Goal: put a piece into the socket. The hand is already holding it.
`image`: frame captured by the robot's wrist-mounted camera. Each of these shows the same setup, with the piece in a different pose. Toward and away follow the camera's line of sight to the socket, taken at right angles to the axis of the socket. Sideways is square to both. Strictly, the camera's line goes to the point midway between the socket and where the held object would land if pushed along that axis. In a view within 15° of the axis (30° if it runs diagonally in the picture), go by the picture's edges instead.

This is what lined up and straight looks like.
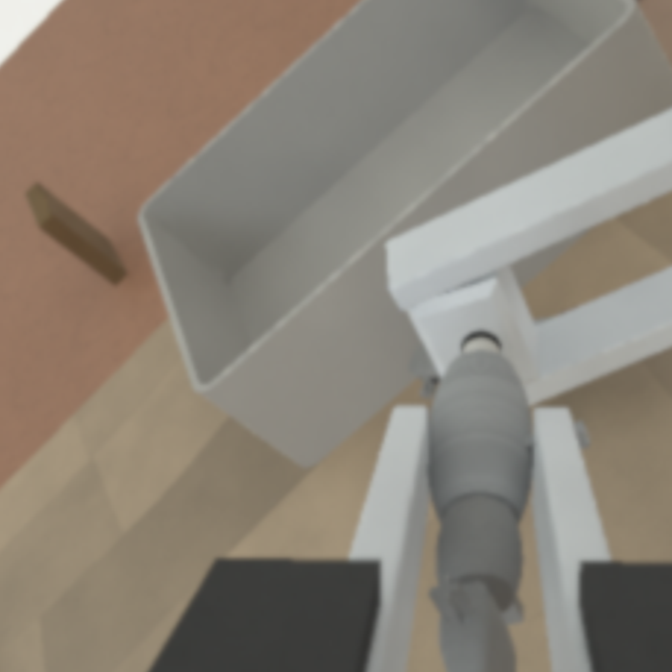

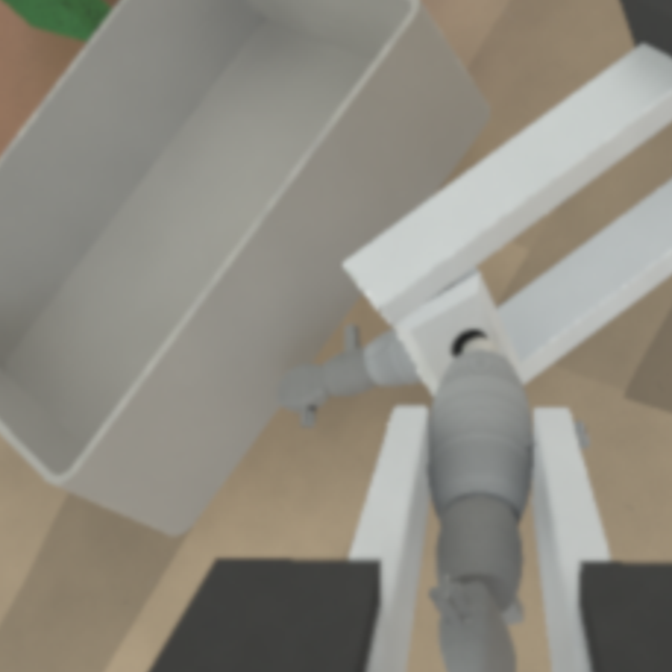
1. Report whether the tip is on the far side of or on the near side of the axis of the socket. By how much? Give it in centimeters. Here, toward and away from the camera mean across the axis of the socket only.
Far side, 0.16 cm
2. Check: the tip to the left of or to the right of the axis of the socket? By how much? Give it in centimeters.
Right, 0.11 cm
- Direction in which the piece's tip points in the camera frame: [0.01, -0.67, 0.74]

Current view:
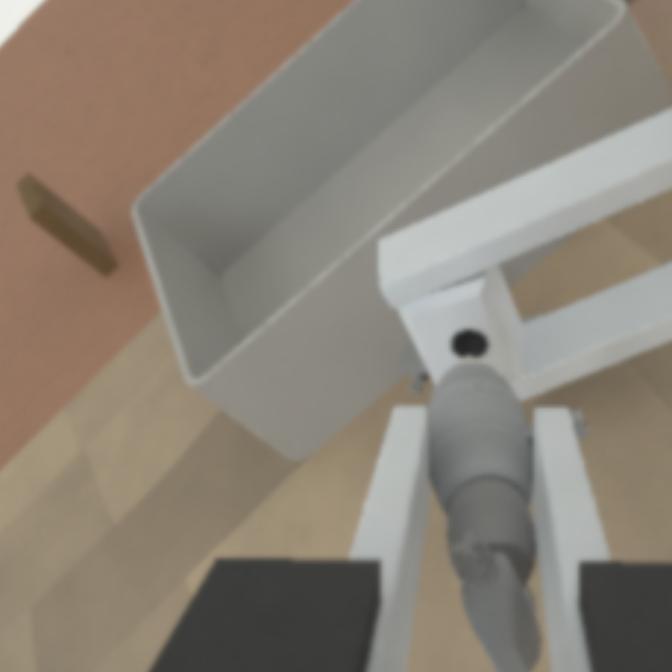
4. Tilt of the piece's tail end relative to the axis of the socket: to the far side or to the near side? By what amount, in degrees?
Near side, 10 degrees
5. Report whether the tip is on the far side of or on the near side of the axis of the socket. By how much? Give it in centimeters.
Far side, 0.21 cm
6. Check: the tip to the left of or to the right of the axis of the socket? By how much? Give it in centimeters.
Left, 0.01 cm
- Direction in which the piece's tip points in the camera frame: [-0.07, -0.54, 0.84]

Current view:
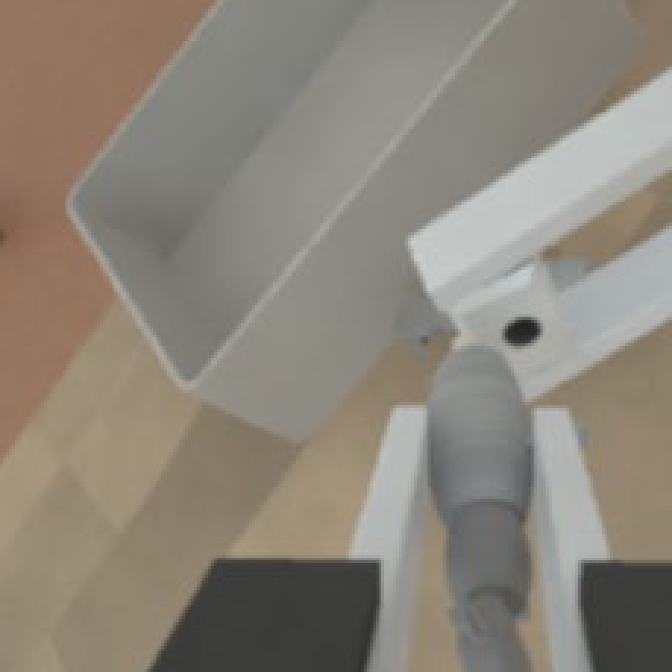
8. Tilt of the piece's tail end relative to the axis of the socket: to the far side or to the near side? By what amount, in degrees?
Near side, 3 degrees
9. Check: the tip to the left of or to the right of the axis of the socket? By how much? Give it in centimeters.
Left, 0.93 cm
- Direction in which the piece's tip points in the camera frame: [-0.05, -0.72, 0.69]

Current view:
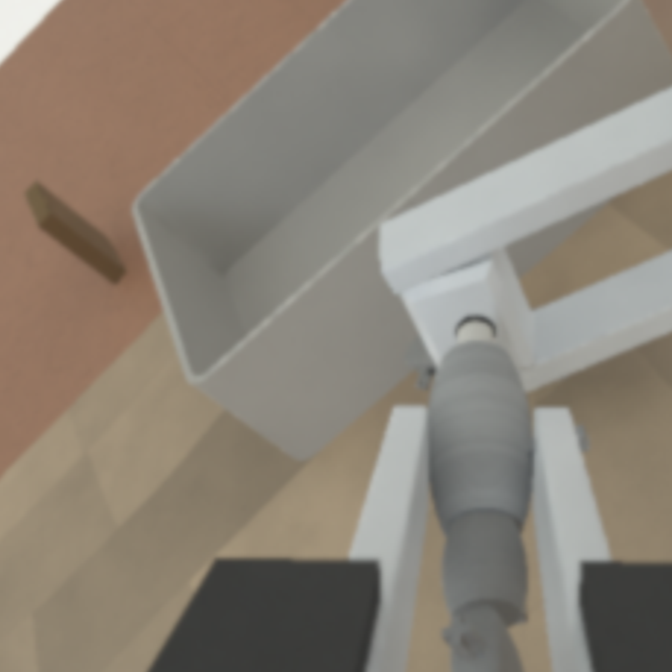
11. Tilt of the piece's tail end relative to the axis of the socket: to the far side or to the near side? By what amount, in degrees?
Far side, 9 degrees
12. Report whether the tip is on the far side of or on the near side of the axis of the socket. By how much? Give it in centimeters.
0.00 cm
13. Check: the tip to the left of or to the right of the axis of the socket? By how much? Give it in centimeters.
Left, 0.01 cm
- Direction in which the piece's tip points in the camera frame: [-0.03, -0.78, 0.62]

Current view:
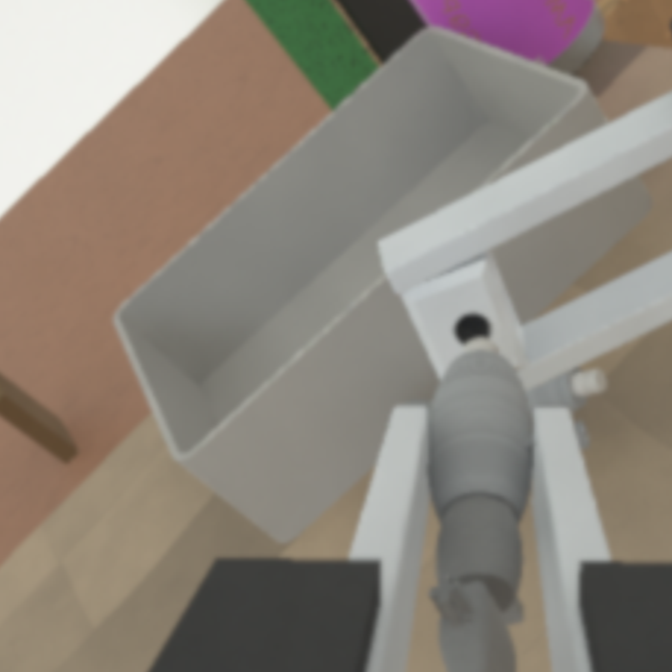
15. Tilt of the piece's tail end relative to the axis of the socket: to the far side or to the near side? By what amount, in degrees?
Far side, 9 degrees
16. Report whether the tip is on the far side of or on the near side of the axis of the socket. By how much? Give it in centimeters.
Near side, 0.13 cm
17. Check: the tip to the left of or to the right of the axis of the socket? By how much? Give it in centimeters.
Right, 0.11 cm
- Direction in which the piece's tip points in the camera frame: [0.01, -0.67, 0.74]

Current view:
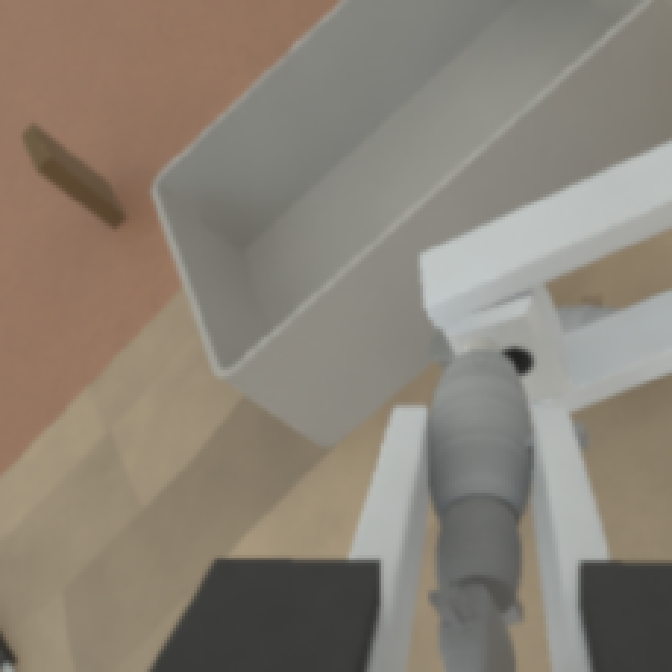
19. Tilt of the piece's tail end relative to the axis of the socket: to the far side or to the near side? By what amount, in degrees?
Near side, 3 degrees
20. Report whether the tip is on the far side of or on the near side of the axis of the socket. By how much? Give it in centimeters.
Near side, 0.32 cm
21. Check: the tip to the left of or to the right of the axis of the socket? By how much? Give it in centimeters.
Left, 0.60 cm
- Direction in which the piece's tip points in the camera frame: [0.01, -0.68, 0.73]

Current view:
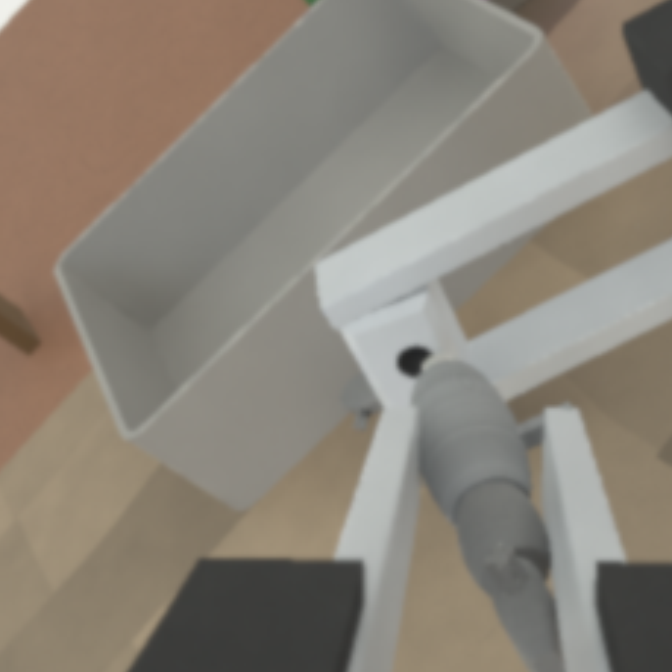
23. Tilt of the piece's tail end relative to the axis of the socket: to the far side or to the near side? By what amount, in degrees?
Near side, 4 degrees
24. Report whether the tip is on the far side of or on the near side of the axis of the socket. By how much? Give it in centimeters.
Far side, 0.07 cm
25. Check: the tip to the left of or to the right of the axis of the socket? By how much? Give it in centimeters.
Right, 0.42 cm
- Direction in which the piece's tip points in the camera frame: [-0.22, -0.56, 0.80]
